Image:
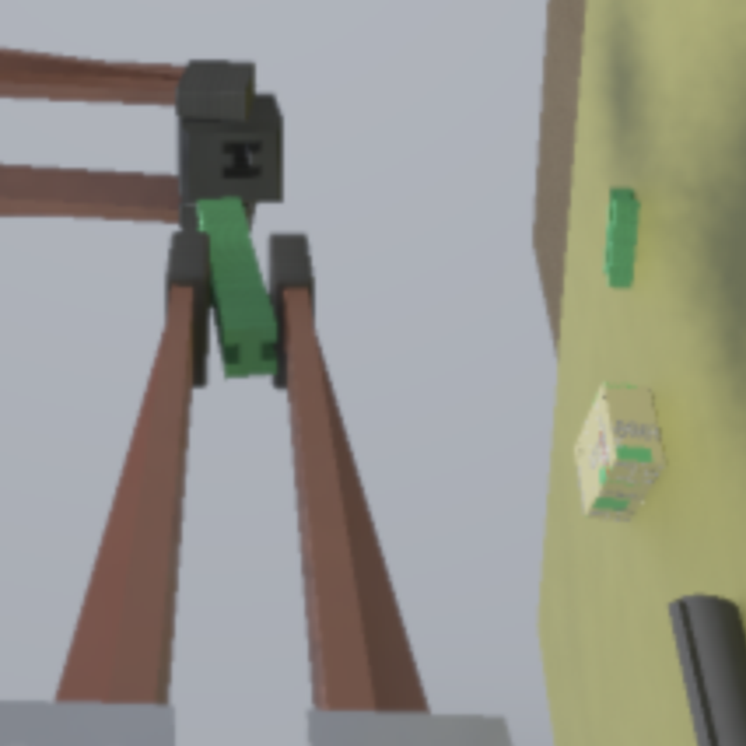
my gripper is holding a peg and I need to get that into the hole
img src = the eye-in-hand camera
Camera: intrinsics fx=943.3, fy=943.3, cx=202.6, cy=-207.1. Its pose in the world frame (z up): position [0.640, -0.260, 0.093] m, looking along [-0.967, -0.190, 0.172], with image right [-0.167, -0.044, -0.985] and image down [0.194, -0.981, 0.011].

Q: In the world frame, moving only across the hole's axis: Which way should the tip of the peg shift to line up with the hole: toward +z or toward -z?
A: -z

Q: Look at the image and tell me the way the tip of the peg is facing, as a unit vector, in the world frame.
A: [-0.96, -0.08, 0.28]

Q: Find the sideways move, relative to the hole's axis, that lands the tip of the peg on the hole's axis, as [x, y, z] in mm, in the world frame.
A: [-1.8, -1.4, -7.2]

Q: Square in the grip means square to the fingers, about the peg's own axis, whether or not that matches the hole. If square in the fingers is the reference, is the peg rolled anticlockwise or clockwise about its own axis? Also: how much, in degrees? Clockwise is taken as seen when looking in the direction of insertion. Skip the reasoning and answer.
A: Clockwise, 0.3°

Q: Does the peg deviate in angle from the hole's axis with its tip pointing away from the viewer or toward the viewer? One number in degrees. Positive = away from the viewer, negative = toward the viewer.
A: 0.5

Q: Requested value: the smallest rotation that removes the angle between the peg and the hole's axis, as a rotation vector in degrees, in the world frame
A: [0, -2, -1]
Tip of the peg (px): (219, 218)
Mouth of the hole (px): (241, 160)
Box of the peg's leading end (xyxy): [198, 197, 239, 239]
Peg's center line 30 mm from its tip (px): (242, 317)
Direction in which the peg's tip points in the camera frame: [-0.11, -0.10, 0.99]
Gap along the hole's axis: 24 mm
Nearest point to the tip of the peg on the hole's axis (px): (256, 221)
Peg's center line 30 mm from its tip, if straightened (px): (236, 320)
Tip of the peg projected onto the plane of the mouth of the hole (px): (208, 157)
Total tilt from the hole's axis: 2.1°
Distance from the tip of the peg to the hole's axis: 8 mm
